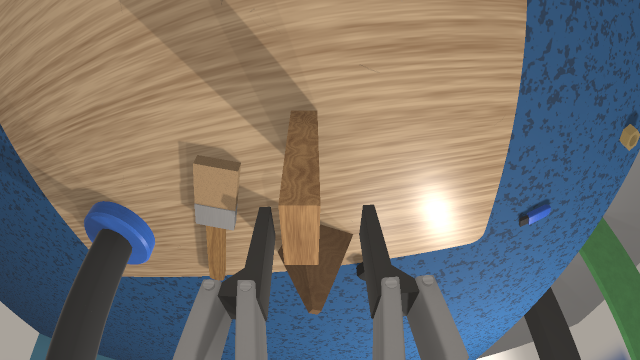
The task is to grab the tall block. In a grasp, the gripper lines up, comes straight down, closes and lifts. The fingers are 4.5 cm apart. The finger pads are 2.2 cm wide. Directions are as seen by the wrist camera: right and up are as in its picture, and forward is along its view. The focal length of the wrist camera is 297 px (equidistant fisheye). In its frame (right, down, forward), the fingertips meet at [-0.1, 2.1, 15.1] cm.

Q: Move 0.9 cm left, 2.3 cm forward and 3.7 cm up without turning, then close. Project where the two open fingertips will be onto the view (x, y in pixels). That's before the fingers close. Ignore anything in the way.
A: [264, 154] and [340, 153]

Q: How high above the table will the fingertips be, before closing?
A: 4.9 cm

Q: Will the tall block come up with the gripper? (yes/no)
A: yes
